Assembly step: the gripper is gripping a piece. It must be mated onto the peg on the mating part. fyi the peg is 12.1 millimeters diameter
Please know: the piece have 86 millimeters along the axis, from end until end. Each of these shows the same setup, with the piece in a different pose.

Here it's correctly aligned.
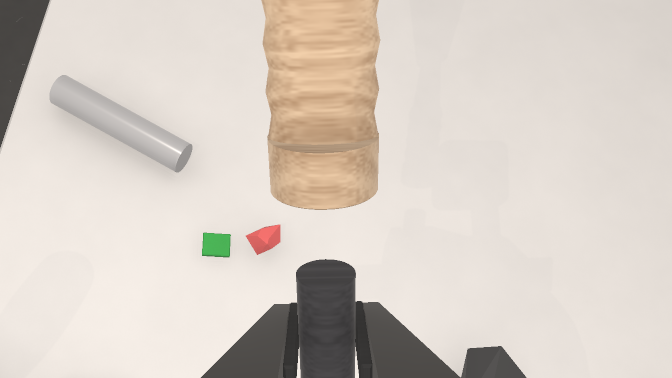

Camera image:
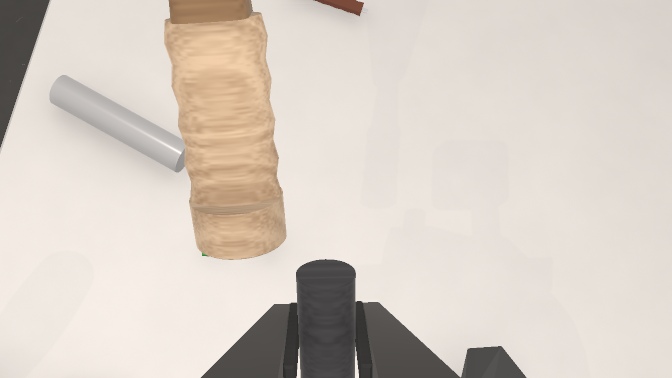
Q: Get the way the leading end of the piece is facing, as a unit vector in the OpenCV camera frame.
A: [0.06, 0.86, 0.51]
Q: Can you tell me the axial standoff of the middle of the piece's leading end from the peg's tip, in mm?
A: 0.5 mm

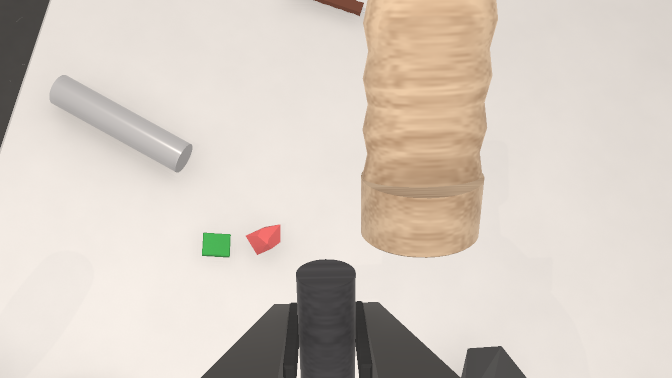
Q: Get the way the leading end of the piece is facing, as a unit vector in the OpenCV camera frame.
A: [0.03, 0.87, 0.49]
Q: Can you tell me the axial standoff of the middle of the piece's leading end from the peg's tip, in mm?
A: 14.5 mm

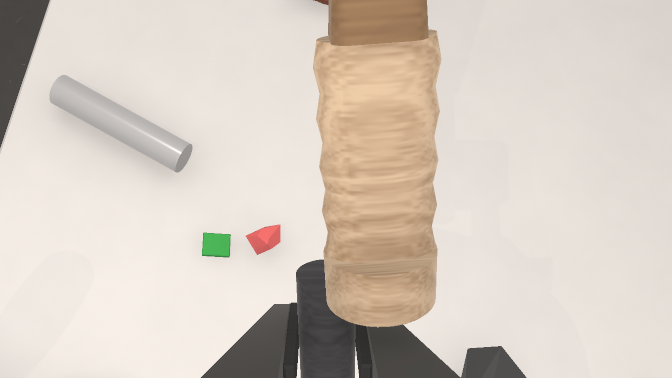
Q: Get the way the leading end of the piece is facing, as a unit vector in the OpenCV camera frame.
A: [0.07, 0.86, 0.50]
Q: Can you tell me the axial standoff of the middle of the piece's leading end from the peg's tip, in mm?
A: 0.5 mm

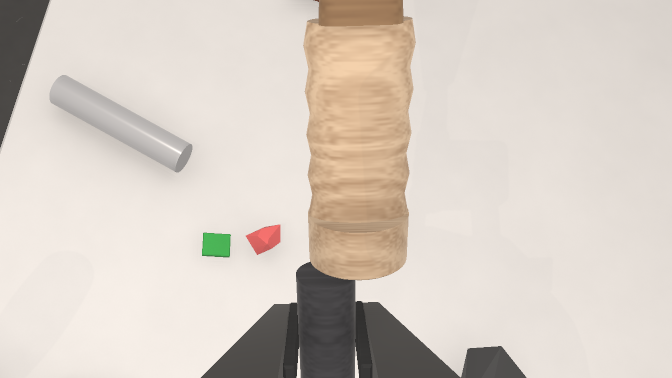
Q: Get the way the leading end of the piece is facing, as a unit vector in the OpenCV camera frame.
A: [0.03, 0.87, 0.50]
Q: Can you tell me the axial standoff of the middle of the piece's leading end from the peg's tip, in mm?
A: 0.5 mm

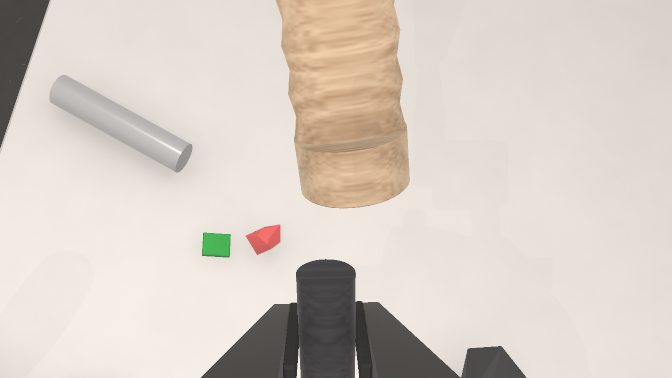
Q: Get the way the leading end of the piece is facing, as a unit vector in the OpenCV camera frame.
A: [0.13, 0.84, 0.53]
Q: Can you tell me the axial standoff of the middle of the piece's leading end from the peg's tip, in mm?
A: 18.9 mm
